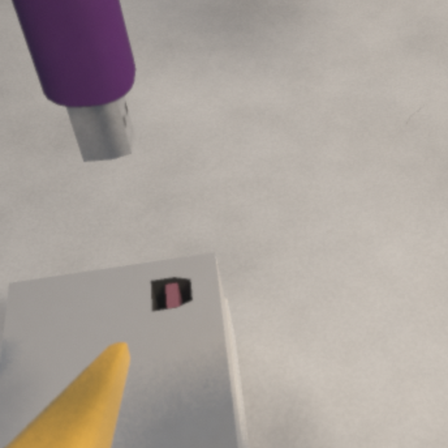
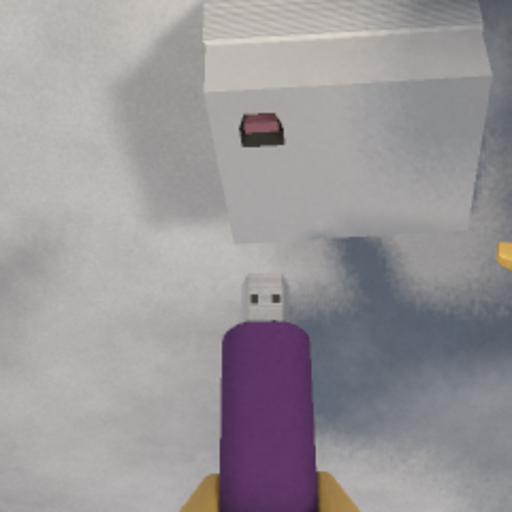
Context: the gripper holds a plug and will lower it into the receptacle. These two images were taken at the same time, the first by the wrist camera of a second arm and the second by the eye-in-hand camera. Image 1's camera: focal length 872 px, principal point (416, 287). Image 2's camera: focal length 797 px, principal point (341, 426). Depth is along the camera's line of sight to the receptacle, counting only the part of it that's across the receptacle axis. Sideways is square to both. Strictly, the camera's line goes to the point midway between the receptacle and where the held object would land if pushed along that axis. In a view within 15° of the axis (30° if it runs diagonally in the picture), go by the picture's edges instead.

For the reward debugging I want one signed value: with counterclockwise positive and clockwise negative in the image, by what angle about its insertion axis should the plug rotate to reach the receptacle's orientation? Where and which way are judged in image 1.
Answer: 5°
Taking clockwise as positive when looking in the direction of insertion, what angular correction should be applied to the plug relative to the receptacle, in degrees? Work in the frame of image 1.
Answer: -5°
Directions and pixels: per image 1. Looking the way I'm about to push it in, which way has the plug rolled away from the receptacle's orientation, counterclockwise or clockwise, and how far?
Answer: Clockwise, 5°.
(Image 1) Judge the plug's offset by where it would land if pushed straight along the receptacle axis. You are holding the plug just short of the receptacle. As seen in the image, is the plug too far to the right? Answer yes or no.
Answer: No
